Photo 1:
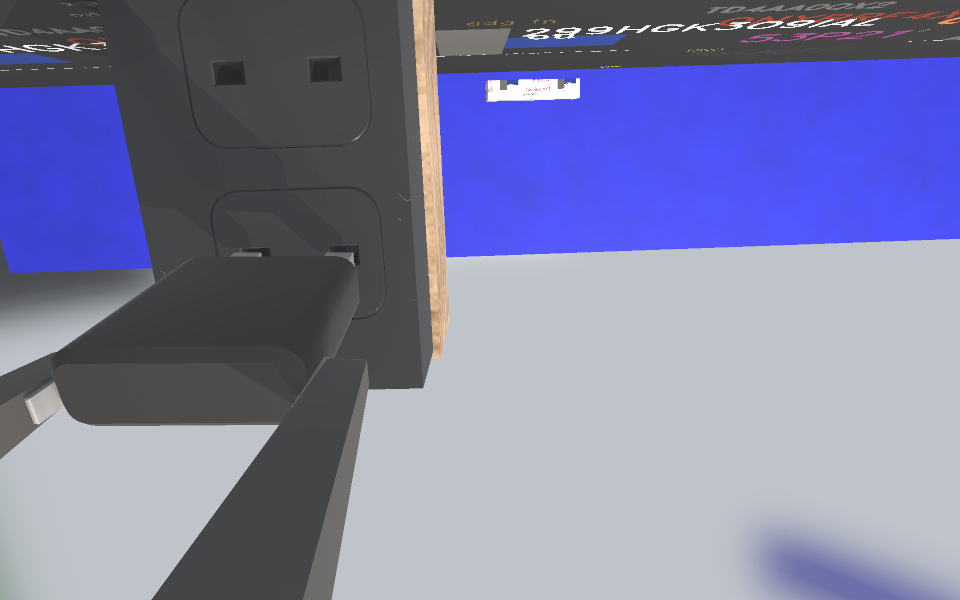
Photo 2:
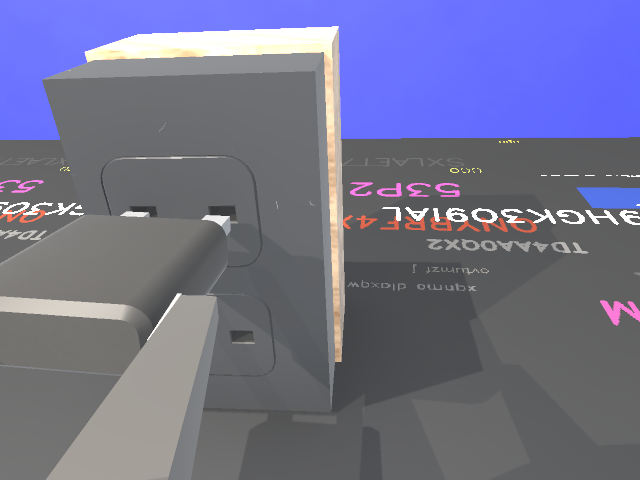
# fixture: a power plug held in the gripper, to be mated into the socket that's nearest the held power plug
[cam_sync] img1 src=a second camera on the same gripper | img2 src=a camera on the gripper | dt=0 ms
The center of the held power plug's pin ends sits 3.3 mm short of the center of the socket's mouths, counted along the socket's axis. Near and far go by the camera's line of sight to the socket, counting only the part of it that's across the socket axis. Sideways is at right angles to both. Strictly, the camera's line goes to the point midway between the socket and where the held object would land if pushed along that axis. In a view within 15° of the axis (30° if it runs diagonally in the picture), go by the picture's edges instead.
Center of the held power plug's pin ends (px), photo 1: (295, 259)

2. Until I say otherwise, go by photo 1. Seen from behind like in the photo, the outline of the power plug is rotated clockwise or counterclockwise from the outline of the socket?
clockwise

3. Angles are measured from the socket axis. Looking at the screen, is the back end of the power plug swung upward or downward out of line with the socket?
downward

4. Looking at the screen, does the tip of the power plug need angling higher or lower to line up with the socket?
Lower
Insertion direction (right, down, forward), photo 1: [0.02, -0.28, 0.96]
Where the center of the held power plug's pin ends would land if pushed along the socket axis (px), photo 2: (183, 214)

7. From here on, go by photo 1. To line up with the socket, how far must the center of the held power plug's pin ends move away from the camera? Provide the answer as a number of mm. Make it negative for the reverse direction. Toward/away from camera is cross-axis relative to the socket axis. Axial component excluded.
0
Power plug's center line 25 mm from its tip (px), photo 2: (135, 258)
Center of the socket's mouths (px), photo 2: (183, 214)
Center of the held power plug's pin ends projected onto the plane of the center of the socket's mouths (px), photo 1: (300, 256)
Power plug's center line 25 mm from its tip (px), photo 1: (258, 301)
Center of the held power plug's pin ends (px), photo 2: (179, 220)
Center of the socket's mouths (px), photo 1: (299, 256)
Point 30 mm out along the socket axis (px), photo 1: (247, 287)
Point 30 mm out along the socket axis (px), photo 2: (139, 276)
